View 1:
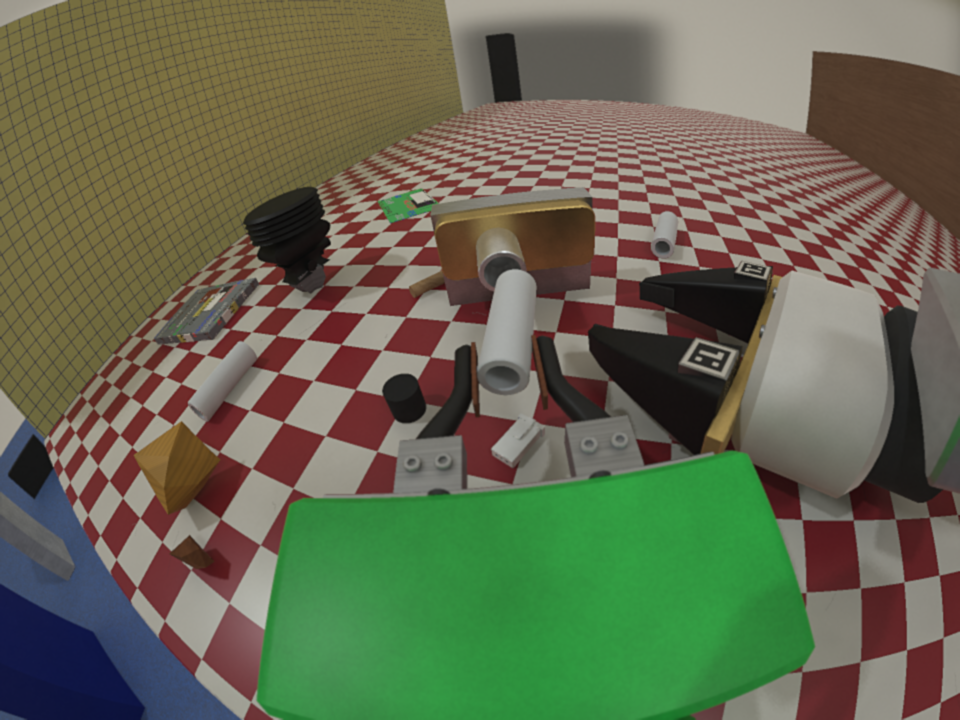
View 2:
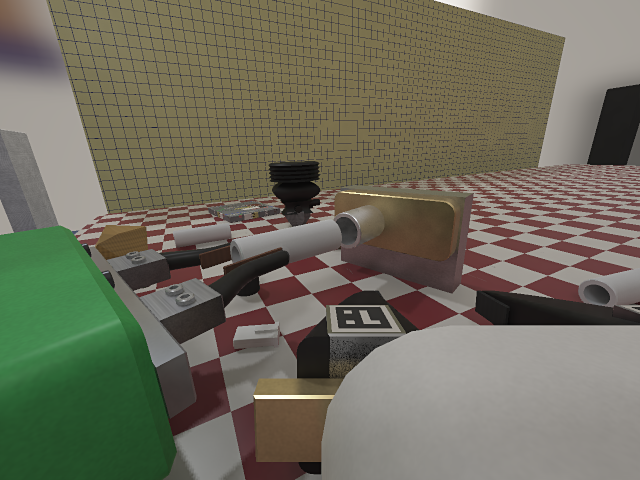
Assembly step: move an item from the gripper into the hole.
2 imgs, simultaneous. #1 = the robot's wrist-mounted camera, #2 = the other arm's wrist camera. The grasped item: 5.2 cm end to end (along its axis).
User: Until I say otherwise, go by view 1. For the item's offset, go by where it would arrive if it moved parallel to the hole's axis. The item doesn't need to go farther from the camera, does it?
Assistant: Yes, it does.

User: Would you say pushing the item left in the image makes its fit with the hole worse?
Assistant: No

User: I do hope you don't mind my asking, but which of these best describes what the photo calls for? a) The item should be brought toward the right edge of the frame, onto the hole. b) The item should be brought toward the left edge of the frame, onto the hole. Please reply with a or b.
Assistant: b

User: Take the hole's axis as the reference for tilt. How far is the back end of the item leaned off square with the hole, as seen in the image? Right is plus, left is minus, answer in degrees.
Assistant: -12°

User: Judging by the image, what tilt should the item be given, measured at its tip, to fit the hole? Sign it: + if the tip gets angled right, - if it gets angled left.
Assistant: -12°

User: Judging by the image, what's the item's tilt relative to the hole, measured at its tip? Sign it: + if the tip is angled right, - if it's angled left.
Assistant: 12°
